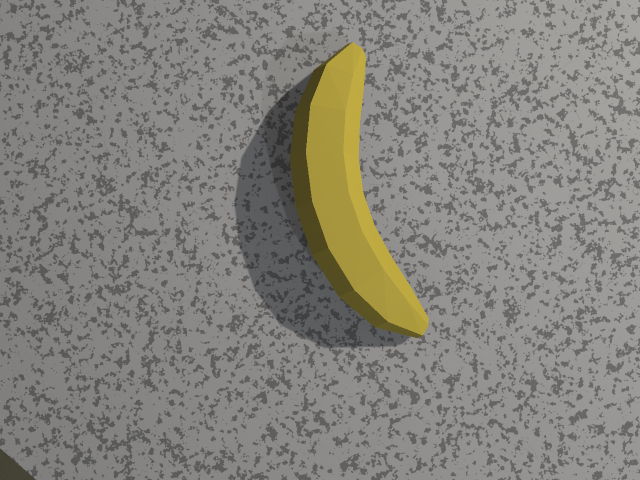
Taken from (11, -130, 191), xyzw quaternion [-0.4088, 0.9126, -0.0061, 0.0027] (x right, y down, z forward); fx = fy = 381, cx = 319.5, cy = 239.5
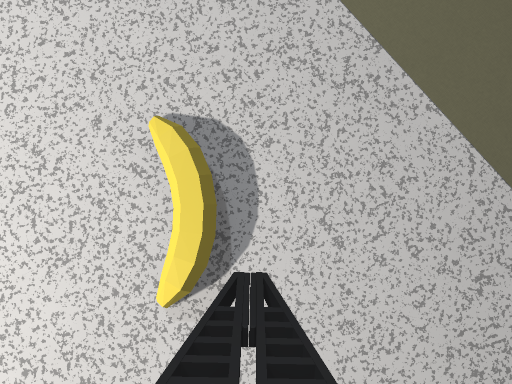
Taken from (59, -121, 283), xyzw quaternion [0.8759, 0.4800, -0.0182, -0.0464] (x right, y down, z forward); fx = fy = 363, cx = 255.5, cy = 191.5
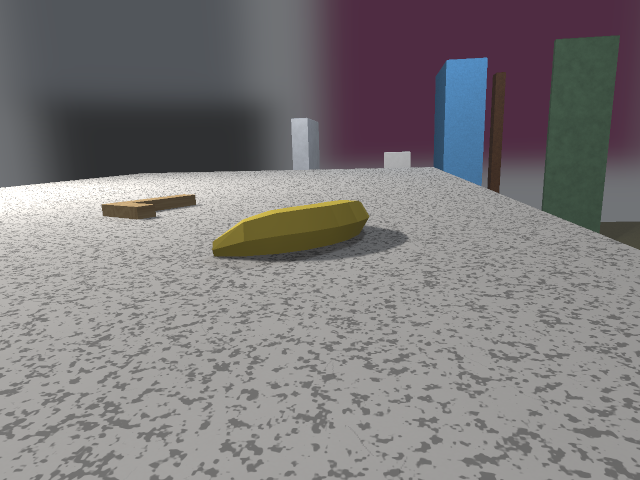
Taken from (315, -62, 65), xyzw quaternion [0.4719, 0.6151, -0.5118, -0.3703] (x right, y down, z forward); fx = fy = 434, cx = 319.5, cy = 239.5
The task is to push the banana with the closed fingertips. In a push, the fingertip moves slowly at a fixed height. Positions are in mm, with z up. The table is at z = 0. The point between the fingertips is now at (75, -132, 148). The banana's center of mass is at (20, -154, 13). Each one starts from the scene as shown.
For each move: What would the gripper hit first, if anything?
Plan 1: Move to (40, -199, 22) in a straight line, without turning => Nothing
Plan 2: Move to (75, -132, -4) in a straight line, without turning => The table
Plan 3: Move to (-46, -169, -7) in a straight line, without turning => The table
